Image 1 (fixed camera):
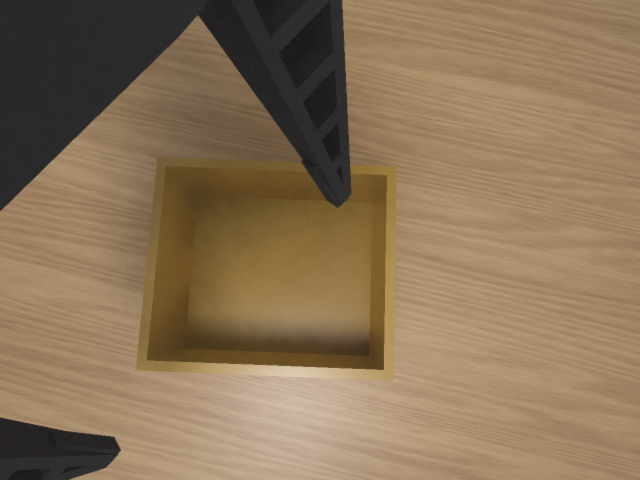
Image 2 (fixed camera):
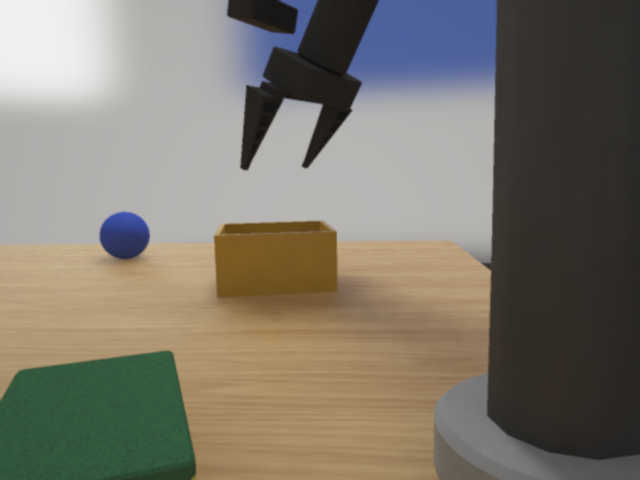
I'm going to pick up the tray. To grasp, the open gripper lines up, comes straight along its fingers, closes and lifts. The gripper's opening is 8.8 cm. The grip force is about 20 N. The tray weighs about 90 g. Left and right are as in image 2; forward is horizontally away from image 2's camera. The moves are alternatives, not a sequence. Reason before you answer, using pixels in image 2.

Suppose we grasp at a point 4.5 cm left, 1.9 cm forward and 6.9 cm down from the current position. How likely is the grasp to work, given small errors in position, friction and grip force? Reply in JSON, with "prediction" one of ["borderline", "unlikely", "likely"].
Open fingertips: (203, 245) and (263, 233)
Their height above the table: 3.7 cm
Way in: clear.
The fingers overlap it by 2.0 cm from their tips.
They meet a corner or a slope.
That's too steep for friction to hold.
Answer: {"prediction": "unlikely"}

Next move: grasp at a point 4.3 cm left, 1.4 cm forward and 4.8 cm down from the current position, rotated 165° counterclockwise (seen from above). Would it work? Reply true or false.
Open fingertips: (196, 222) and (271, 214)
Their height above the table: 5.7 cm
Way in: clear.
Between the pads: nothing. They close 0.4 cm short of it.
Answer: false
